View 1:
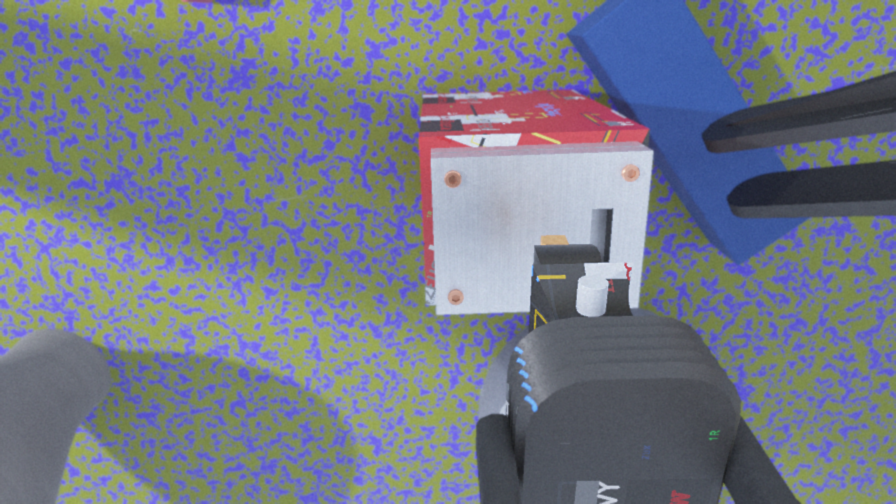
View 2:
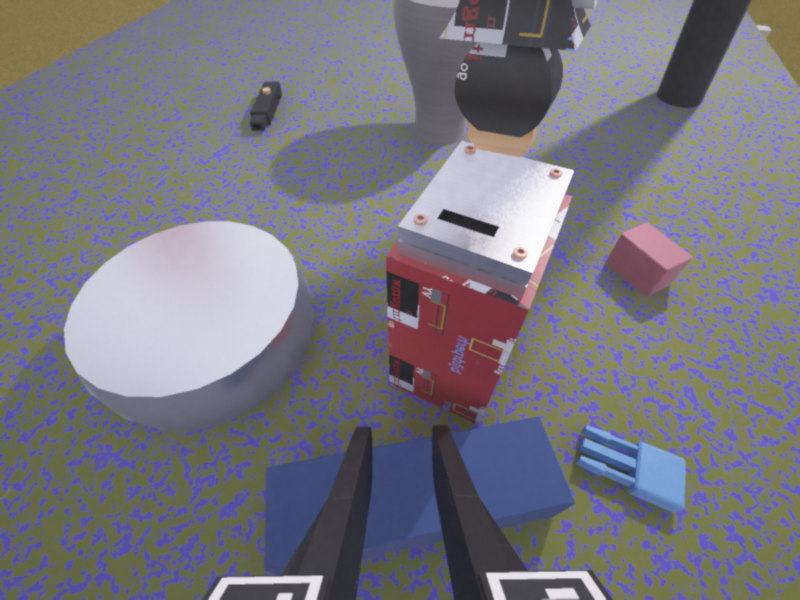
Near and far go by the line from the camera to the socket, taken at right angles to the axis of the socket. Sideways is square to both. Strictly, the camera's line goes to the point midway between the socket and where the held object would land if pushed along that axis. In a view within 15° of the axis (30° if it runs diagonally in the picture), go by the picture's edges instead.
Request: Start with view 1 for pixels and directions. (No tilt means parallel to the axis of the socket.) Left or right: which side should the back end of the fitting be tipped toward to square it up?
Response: Right
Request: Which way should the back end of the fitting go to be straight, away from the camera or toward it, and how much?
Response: Toward the camera, 4 degrees.
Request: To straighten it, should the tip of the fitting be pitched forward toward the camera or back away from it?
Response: The tip should be pitched back away from the camera.
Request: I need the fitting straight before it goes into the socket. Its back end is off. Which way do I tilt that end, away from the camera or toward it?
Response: Toward the camera.
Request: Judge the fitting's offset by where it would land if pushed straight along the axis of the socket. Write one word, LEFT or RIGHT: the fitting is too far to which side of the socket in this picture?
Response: LEFT
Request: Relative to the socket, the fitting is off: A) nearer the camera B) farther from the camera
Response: A
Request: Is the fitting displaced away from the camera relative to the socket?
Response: No
